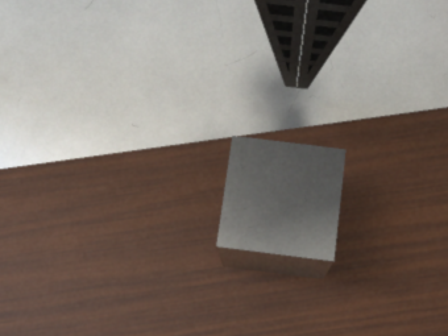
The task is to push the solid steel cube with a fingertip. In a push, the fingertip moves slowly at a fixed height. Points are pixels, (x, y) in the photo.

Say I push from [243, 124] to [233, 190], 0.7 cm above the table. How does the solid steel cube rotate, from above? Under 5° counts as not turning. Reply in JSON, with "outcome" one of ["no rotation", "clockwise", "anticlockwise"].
{"outcome": "anticlockwise"}

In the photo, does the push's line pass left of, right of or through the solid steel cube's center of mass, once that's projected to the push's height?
Left of it

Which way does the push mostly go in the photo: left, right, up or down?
down
